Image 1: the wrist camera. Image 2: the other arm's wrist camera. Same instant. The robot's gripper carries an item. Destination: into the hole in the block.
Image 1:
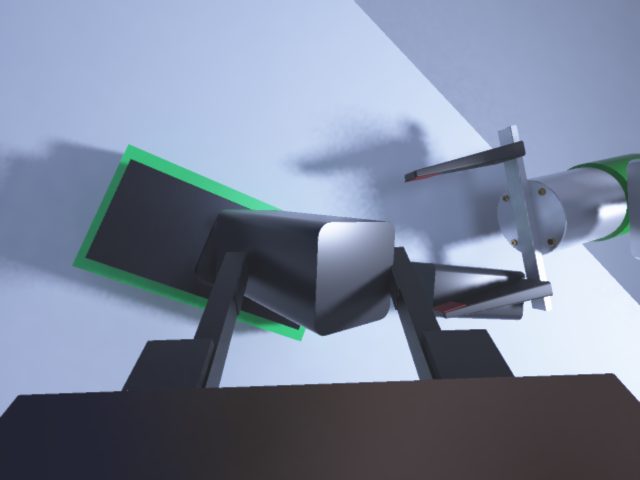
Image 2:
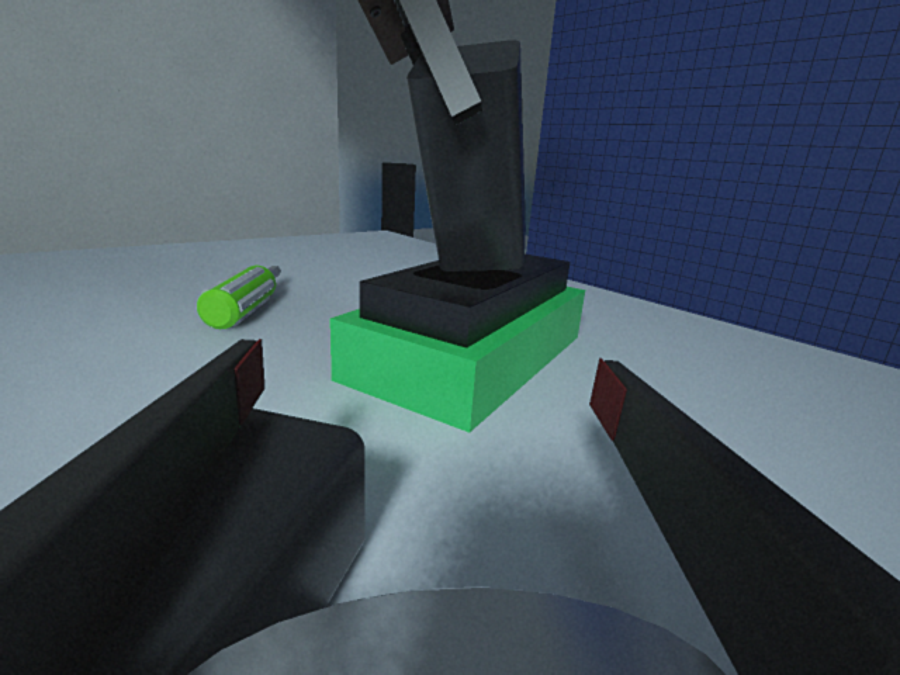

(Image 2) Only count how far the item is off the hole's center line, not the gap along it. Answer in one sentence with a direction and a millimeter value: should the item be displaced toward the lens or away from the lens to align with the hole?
It should be displaced 3.8 mm away from the lens.
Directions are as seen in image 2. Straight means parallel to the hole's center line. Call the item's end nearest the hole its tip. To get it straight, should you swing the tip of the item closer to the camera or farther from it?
closer
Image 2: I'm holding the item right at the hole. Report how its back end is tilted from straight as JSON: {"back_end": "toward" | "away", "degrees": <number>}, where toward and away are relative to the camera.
{"back_end": "toward", "degrees": 23}
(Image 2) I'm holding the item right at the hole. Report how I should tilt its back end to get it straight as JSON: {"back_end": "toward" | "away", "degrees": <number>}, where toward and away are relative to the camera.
{"back_end": "away", "degrees": 23}
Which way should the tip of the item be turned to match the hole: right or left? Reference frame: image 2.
Left
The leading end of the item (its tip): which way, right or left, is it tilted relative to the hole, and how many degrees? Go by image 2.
Right, 9°
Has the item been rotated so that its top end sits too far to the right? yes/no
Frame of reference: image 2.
no
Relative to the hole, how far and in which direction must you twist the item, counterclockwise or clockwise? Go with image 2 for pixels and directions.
Twist it 23° clockwise.
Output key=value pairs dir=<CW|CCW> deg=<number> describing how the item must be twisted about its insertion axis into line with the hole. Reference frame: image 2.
dir=CW deg=23
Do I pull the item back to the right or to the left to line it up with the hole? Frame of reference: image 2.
left
